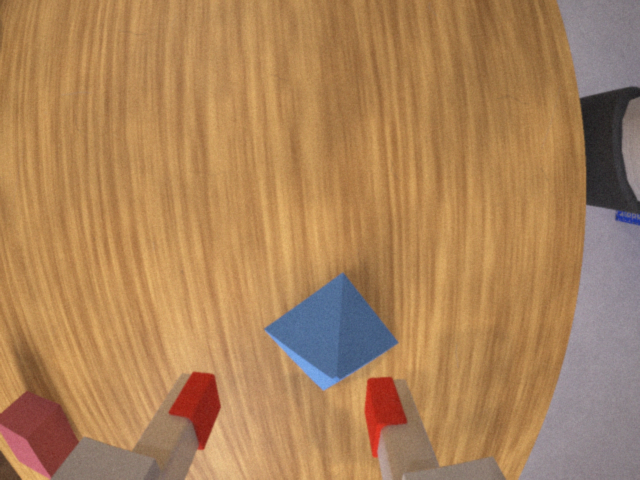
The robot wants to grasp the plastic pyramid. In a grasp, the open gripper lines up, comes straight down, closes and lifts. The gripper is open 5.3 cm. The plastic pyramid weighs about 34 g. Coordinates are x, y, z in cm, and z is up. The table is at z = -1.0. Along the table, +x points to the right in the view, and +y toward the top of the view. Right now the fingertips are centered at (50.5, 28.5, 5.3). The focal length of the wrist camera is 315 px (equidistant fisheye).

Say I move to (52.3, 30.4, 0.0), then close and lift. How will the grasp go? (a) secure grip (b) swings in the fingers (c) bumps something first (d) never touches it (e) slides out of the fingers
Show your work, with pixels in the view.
Open fingertips: (279, 293) and (388, 293)
Their height above the table: 1.0 cm
Way in: clear.
The fingers overlap it by 0.6 cm from their tips.
They meet a corner or a slope.
That's too steep for friction to hold.
Answer: e

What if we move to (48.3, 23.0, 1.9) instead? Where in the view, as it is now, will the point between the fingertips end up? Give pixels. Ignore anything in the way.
(260, 430)

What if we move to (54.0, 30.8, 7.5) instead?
(412, 379)

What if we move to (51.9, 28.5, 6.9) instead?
(332, 428)

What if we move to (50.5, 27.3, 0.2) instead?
(299, 351)

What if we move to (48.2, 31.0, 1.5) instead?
(243, 291)

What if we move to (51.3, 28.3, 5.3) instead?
(312, 400)

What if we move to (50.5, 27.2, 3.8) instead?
(294, 396)
